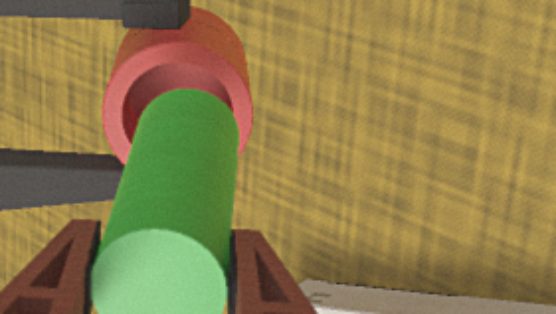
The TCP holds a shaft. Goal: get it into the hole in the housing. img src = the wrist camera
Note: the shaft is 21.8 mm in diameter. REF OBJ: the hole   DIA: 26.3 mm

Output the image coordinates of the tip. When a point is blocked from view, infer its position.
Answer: x=188, y=136
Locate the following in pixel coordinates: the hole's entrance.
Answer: x=177, y=116
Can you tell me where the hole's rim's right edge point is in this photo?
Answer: x=233, y=119
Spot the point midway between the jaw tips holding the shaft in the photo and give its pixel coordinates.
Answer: x=164, y=252
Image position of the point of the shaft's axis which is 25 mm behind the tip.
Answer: x=177, y=190
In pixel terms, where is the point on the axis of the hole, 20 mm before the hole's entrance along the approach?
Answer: x=174, y=145
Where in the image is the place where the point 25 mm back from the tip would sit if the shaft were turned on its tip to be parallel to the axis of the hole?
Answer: x=186, y=181
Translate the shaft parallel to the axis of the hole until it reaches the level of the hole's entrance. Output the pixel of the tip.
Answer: x=189, y=103
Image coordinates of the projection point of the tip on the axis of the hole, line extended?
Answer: x=174, y=149
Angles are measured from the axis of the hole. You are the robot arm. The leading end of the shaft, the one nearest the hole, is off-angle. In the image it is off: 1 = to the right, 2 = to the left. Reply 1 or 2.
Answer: 1
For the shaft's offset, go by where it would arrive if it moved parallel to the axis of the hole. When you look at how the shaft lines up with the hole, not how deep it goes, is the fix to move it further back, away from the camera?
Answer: Yes
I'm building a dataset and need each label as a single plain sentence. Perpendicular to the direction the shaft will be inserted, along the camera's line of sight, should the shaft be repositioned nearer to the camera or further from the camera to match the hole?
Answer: It should be repositioned further from the camera.
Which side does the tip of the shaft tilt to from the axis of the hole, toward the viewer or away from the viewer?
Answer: toward
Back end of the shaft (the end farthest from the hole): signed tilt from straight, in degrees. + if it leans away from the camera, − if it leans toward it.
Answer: 5°
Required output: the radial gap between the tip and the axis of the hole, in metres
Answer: 0.0043
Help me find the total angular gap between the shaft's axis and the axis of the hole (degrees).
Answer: 6
